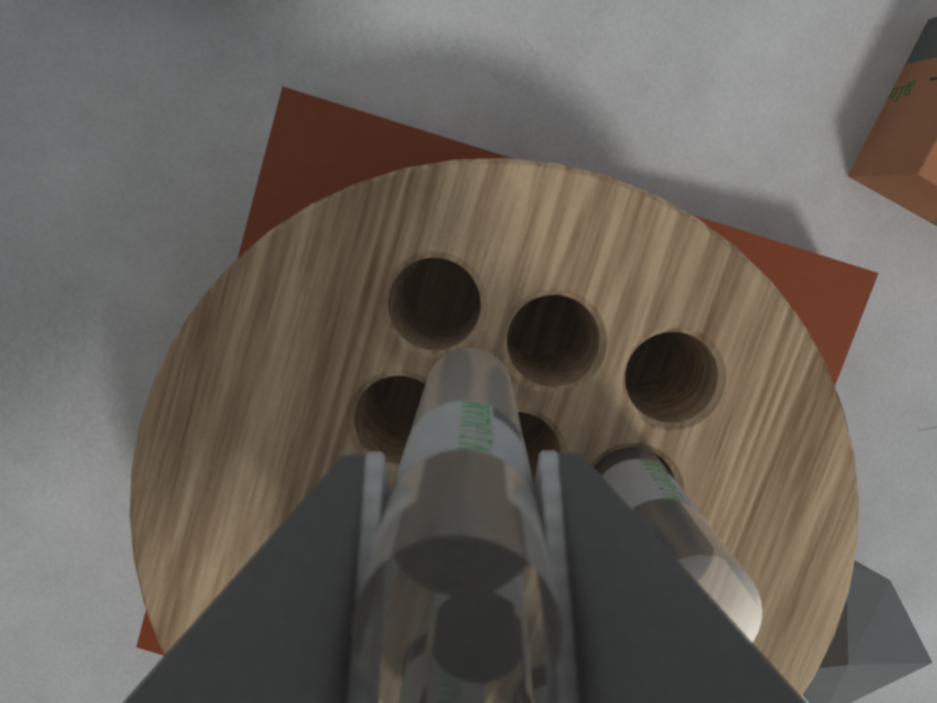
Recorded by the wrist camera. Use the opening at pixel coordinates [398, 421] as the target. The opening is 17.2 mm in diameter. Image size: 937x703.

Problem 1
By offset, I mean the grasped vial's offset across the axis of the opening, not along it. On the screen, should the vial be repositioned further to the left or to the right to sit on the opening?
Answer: It should be repositioned further to the left.
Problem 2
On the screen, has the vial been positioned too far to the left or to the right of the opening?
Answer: It has been positioned too far to the right.
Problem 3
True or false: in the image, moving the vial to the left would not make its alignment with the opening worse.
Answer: True
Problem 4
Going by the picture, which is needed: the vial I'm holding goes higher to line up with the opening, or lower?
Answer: lower
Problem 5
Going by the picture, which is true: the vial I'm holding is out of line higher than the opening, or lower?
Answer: higher
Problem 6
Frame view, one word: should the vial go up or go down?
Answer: down
